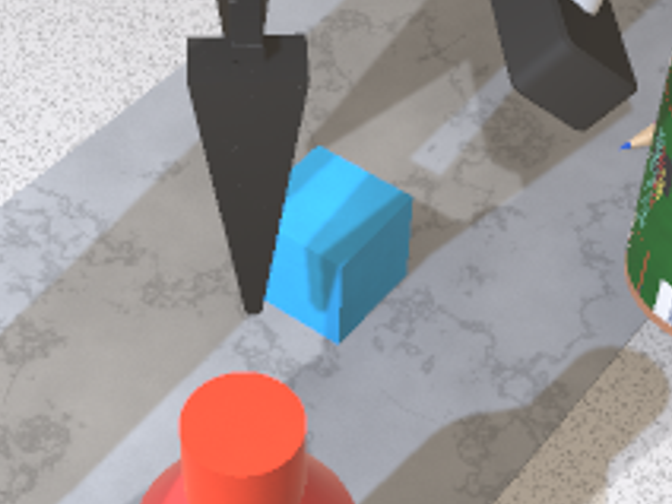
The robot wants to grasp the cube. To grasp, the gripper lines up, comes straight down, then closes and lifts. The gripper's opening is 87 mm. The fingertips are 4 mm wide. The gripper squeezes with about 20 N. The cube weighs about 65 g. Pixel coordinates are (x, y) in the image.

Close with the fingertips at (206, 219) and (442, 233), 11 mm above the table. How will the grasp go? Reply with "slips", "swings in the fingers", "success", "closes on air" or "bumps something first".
slips
